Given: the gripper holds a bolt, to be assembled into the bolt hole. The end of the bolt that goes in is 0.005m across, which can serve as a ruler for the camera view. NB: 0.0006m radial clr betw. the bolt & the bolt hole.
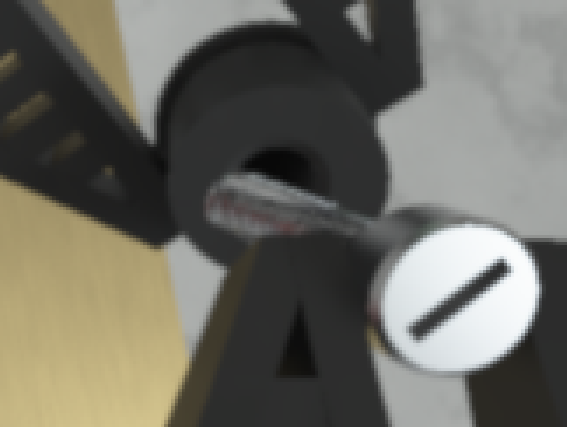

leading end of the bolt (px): (235, 202)
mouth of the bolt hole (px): (276, 185)
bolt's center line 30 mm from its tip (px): (449, 295)
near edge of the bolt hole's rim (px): (270, 150)
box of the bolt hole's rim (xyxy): [236, 149, 317, 220]
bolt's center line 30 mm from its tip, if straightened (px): (255, 347)
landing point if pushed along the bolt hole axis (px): (232, 179)

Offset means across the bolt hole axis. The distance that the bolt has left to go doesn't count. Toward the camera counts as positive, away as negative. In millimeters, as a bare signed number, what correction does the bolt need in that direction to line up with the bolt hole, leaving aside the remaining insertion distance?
-1

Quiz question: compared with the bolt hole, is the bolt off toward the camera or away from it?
Toward it

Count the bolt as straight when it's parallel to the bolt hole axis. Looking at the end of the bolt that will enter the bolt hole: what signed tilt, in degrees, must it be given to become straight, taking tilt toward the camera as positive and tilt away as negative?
2°

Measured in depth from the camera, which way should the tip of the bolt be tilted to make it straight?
Toward the camera

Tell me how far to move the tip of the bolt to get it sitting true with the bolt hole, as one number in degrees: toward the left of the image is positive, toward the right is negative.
-21°

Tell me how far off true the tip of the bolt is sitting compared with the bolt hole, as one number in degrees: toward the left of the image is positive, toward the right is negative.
21°
